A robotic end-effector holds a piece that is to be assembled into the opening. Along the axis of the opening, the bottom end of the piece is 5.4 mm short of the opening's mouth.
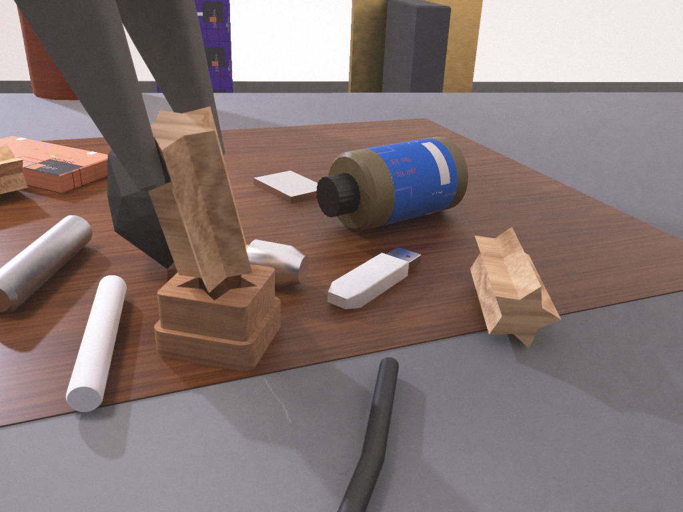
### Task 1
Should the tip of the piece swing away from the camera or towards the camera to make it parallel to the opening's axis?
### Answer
towards

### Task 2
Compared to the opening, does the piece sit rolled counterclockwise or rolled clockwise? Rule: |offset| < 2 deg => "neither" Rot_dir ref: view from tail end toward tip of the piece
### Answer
clockwise

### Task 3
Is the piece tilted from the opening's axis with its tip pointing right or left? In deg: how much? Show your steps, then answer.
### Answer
Tip at (218, 265)
50 mm back along its center line: (176, 132)
If it were straight, that would be at (210, 115)
The difference has a component of 33.5 px left
At about 3.54 px/mm, that's 33.5 / 3.54 = 9.5 mm
Its tail end leans asin(9.5 / 50) = 11° that way, so its tip points right
So: right, 11 deg

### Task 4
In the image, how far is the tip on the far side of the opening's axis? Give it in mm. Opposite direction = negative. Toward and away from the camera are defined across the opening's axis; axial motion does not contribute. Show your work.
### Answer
Tip at (218, 265), opening at (218, 280)
Gap along the axis ≈ 5.4 mm
Pushed straight in, it lands at (218, 280)
Its miss has a component of 0.1 px away from the camera
Scale that way ≈ 1.38 px/mm
Offset = 0.1 / 1.38 = 0.1 mm
So: 0.1

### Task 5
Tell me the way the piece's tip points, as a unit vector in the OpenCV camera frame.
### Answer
[0.11, 0.76, 0.64]
